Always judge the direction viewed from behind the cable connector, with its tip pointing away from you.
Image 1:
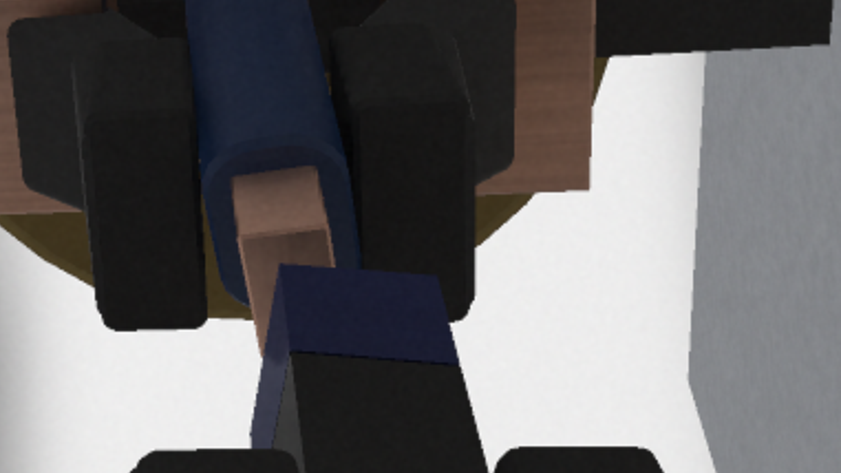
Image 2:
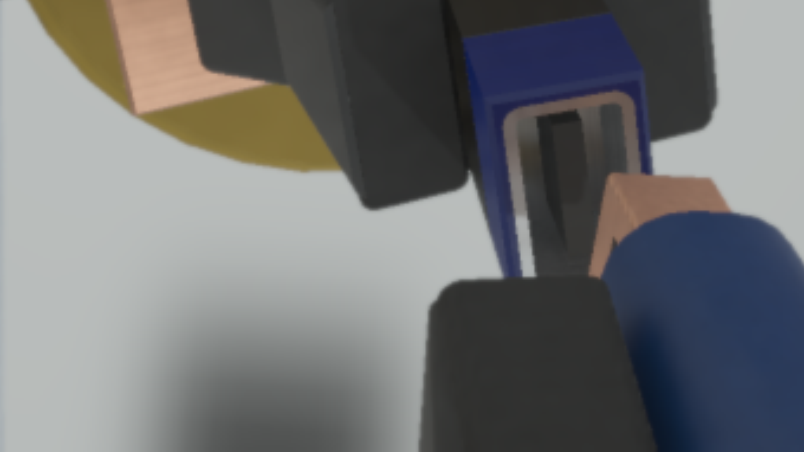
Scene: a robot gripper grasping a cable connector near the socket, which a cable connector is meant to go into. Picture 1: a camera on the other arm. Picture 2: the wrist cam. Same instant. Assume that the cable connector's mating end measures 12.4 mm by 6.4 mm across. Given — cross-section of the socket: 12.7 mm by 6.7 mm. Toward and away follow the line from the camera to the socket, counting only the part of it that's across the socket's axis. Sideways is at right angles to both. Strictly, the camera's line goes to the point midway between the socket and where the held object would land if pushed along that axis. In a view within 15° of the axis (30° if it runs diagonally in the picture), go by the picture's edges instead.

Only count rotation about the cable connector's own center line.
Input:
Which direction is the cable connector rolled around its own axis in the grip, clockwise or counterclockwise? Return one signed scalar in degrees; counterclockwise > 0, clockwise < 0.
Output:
-6.3
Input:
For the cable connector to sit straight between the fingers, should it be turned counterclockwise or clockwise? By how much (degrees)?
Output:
Counterclockwise, 6.3 degrees
